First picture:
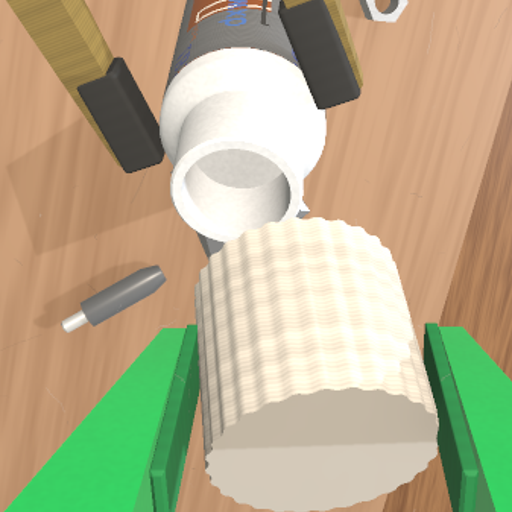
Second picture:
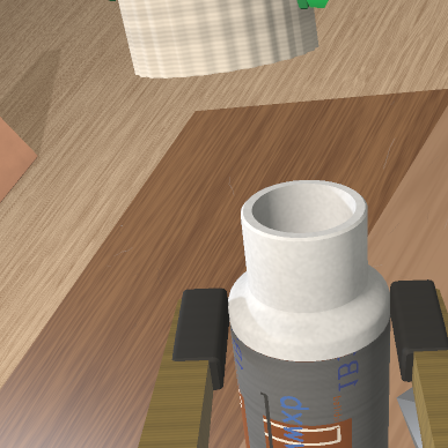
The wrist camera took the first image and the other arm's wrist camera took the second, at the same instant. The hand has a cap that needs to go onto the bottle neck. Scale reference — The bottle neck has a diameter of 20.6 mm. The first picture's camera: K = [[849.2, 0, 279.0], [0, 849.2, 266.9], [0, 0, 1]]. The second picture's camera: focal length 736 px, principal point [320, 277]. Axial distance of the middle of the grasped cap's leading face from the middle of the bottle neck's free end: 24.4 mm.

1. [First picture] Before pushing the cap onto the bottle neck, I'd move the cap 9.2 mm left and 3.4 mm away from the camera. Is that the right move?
No. Tilt the cap's back end 8.2° left and 5.6° toward the camera, pivoting on its leading end. Then make that move, and guide it straight on.
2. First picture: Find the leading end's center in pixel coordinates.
[296, 290]
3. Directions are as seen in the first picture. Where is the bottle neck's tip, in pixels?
[236, 194]
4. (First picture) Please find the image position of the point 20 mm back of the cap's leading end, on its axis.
[318, 421]
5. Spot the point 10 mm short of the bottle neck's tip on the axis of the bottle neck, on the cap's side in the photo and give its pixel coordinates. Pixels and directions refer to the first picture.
[232, 236]
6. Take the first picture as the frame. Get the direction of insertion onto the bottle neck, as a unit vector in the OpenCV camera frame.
[0.02, -0.66, 0.75]
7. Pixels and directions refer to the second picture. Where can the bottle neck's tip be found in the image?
[304, 206]
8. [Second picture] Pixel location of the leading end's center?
[227, 57]
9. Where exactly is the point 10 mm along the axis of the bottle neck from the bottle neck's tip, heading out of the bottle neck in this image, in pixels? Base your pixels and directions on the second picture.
[300, 149]
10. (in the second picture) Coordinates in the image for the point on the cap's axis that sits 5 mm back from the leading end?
[221, 21]
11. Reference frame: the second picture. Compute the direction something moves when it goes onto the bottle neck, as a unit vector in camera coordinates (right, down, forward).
[0.04, 0.83, 0.55]
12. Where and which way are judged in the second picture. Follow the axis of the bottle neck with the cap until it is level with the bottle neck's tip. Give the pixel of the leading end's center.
[243, 207]
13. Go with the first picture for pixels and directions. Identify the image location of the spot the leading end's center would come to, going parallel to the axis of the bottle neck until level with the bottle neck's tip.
[297, 180]
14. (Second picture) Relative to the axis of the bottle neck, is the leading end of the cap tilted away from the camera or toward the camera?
Toward
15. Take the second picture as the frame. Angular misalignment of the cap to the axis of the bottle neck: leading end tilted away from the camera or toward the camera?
Toward
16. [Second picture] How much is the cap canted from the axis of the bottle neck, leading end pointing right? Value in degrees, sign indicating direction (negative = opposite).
+4.6
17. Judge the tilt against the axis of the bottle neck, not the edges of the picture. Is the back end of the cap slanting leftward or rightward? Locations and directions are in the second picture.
It slants leftward.
